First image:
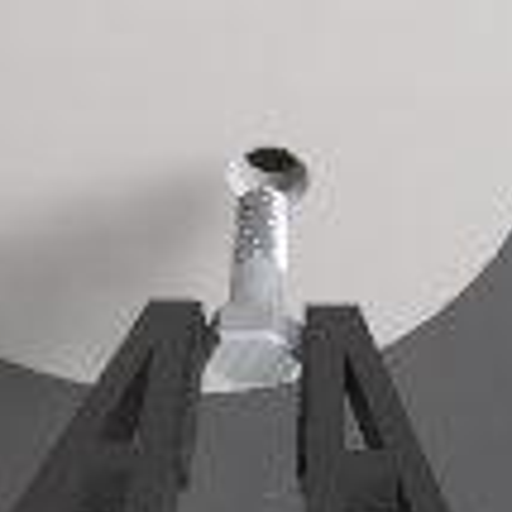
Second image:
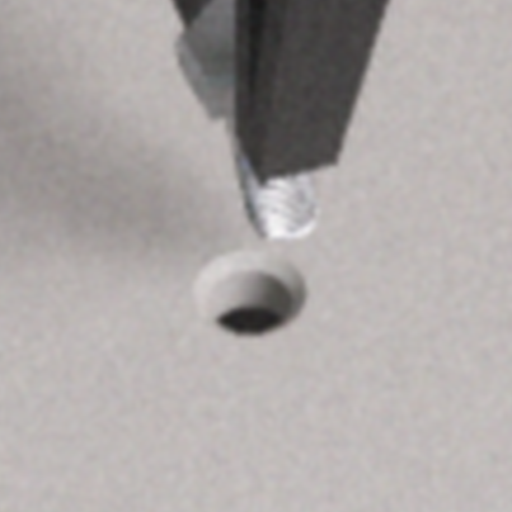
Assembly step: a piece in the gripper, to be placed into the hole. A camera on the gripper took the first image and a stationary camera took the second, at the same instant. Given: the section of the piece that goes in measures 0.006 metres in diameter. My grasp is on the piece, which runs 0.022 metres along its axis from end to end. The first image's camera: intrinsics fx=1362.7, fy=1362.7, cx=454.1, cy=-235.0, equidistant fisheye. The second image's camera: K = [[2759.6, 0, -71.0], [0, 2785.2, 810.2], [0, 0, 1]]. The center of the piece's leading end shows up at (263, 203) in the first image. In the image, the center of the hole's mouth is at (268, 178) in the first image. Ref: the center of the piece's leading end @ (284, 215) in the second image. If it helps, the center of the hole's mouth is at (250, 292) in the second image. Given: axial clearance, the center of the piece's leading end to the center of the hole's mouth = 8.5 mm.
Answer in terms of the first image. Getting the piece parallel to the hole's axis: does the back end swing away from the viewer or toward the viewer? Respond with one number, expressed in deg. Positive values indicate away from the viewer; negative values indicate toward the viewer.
-10
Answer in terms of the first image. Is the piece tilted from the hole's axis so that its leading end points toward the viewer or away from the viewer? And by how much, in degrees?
toward, 10°
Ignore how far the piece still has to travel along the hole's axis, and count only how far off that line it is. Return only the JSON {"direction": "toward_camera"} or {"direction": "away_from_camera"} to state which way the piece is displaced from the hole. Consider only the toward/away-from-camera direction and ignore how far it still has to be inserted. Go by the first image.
{"direction": "toward_camera"}
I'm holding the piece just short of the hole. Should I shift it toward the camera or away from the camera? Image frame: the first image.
I should shift it away from the camera.
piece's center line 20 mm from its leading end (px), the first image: (253, 348)
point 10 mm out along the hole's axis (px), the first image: (262, 231)
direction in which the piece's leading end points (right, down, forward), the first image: [-0.05, -0.51, 0.86]
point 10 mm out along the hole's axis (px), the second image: (251, 210)
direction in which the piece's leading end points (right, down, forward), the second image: [0.26, 0.45, 0.86]
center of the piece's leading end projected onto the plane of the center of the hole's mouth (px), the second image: (281, 284)
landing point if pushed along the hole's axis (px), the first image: (267, 159)
